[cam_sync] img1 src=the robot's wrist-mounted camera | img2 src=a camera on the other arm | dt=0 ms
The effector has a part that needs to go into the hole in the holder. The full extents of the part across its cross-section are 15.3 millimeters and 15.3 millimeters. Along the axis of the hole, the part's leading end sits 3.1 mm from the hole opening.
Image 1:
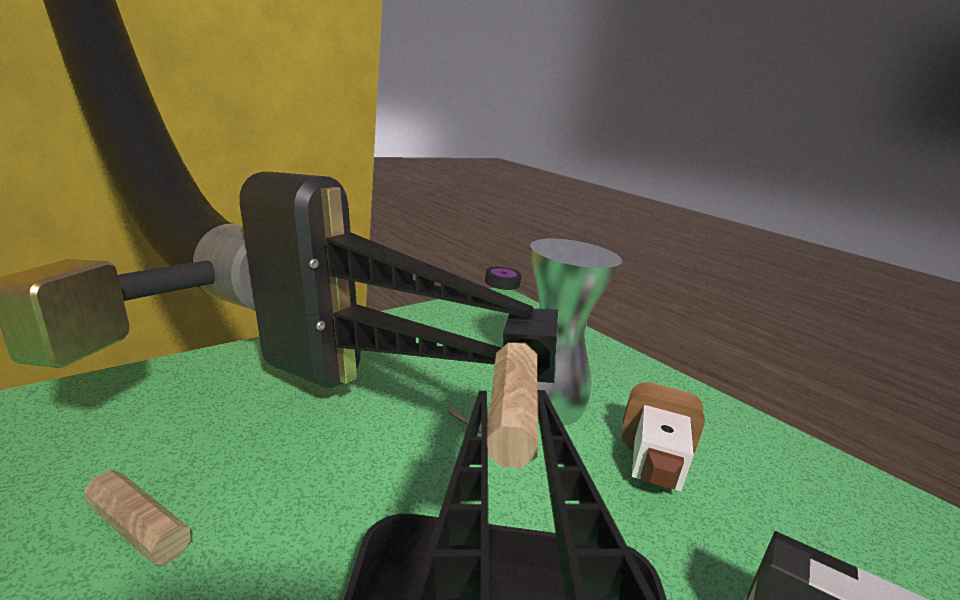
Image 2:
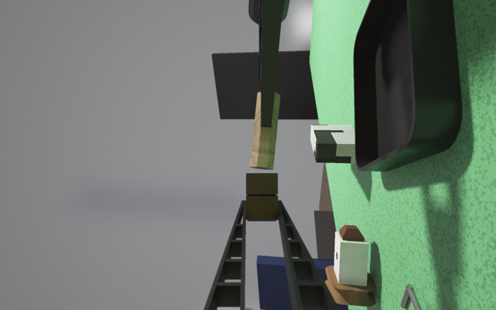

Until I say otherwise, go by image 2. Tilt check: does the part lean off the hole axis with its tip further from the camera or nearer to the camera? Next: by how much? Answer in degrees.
4.2° nearer
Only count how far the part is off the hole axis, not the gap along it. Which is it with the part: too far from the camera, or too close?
Too close to the camera, 4.5 mm.
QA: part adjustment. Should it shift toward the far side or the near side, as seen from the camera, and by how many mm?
Far side, 4.5 mm
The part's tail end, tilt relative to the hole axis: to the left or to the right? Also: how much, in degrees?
5.9° right
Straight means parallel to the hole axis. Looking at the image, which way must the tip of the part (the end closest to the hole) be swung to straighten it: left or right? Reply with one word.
right
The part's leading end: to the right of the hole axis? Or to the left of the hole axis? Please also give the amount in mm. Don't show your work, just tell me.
0.1 mm right
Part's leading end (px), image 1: x=516, y=360
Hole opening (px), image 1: x=528, y=358
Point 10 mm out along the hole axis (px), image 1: x=526, y=369
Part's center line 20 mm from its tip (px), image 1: x=514, y=390
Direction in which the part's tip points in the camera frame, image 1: [0.09, -0.42, 0.90]
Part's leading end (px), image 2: x=261, y=168
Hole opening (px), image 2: x=261, y=173
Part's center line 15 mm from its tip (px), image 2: x=263, y=145
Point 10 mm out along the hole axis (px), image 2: x=261, y=158
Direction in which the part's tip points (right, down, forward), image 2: [-0.11, 0.99, -0.13]
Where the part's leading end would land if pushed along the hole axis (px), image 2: x=261, y=173
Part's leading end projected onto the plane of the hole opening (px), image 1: x=517, y=357
